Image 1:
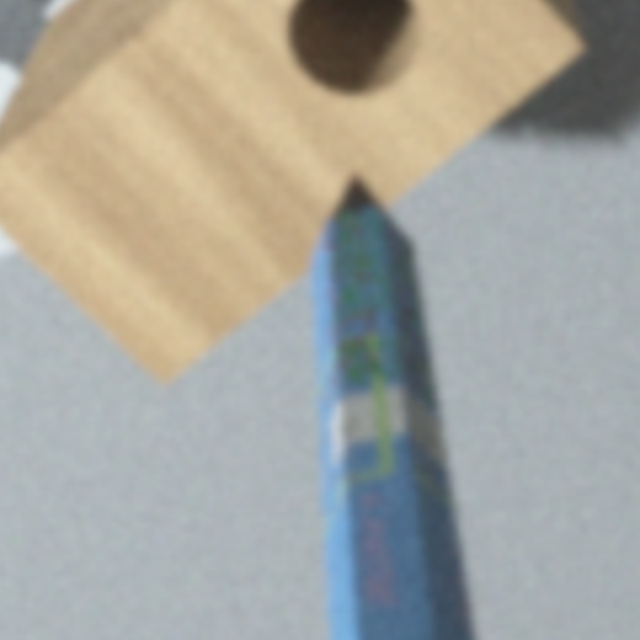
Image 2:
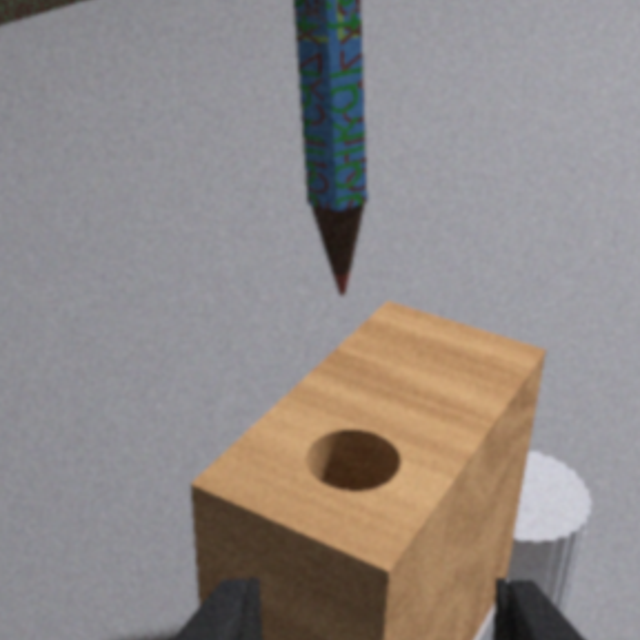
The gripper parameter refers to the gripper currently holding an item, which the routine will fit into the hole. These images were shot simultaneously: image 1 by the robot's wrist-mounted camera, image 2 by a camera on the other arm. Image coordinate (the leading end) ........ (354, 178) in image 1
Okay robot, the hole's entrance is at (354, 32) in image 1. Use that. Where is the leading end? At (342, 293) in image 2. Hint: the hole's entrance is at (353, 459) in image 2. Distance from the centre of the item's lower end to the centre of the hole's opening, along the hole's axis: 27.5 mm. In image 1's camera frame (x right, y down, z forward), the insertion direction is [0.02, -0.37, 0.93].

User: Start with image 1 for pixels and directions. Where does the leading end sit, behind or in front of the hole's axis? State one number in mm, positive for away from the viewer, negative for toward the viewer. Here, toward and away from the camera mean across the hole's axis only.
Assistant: +5.6
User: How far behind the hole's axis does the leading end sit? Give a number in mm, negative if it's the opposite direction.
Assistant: +5.6
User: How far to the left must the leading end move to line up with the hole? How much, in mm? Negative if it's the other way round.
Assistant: +1.3
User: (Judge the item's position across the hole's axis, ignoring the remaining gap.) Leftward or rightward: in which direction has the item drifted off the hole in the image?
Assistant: Rightward
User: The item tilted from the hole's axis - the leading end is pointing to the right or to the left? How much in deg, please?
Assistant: 4.2° left
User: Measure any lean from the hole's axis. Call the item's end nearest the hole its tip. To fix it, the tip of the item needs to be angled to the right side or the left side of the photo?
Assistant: It needs to be angled to the right side.
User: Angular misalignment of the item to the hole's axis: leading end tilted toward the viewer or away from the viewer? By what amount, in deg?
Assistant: 0.8° toward
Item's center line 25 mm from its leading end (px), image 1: (367, 298)
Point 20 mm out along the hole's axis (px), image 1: (348, 98)
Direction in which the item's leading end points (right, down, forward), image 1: [-0.05, -0.39, 0.92]
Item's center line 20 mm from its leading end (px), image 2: (336, 169)
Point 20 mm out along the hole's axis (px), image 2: (358, 355)
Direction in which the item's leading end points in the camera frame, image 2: [0.04, 0.86, 0.52]
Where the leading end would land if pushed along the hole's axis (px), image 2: (337, 438)
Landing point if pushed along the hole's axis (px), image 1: (362, 80)
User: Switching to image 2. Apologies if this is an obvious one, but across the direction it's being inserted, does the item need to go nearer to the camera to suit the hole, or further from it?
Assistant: nearer
